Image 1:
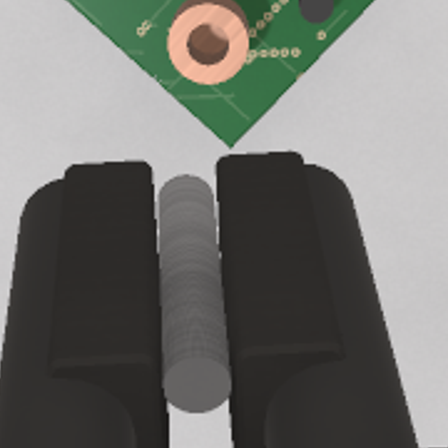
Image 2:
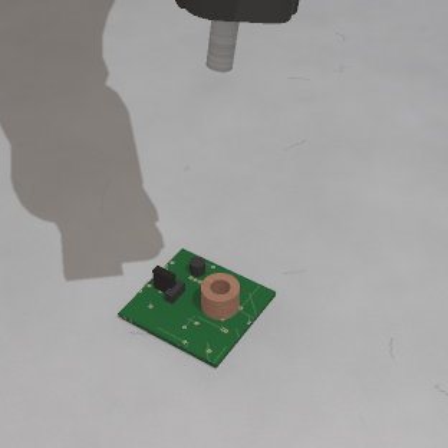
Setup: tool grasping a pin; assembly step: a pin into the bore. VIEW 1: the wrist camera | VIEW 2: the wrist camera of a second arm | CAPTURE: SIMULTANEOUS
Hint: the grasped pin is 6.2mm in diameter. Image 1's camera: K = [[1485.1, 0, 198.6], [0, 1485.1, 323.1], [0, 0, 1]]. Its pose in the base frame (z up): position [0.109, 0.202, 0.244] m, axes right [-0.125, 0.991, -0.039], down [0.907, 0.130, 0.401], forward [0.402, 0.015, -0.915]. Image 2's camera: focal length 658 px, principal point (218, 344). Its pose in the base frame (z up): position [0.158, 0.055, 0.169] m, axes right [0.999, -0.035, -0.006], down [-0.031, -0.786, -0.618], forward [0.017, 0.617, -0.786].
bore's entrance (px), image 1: (208, 44)
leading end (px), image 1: (185, 199)
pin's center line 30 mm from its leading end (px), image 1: (195, 348)
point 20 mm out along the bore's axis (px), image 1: (203, 76)
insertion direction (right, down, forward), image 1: [0.04, -0.40, 0.92]
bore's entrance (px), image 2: (220, 287)
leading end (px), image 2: (219, 66)
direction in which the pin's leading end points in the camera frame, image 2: [-0.13, 0.69, 0.72]
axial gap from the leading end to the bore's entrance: 75 mm
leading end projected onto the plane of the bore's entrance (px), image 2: (220, 286)
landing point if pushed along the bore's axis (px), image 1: (208, 44)
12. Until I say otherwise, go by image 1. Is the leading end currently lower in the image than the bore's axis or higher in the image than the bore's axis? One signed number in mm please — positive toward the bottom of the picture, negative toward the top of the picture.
0
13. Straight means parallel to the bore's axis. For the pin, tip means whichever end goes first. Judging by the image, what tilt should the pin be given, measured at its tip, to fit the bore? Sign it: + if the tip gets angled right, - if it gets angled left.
4°
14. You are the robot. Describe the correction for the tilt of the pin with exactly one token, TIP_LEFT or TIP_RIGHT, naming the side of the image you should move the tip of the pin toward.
TIP_RIGHT
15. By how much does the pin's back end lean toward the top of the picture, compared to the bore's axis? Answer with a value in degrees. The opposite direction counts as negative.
-9
